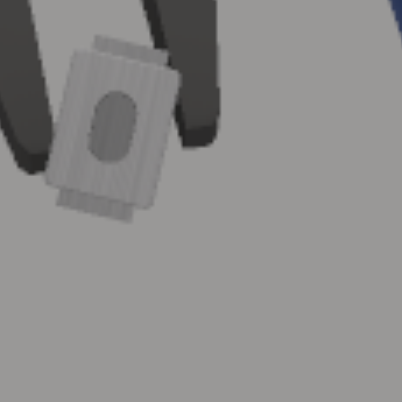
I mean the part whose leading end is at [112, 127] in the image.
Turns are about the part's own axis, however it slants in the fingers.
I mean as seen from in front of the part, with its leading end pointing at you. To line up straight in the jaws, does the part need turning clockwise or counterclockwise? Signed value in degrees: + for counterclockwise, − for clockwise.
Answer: 22

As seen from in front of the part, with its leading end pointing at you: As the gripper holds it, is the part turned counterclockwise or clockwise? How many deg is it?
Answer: clockwise, 22°

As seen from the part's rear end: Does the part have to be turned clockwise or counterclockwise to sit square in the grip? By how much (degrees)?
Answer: clockwise, 22°

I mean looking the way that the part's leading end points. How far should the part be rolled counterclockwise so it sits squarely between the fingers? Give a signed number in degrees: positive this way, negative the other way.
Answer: -22
